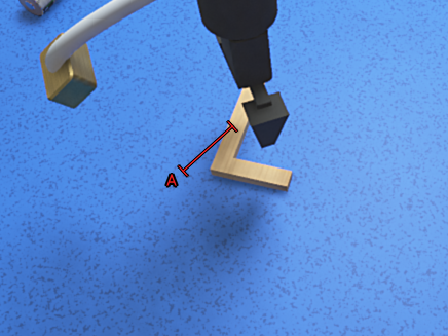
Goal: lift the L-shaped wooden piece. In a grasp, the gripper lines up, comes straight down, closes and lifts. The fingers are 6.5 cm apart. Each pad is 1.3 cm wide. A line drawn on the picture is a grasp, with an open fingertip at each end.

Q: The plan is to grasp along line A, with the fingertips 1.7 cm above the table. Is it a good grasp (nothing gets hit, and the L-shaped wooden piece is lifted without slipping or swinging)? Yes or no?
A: No
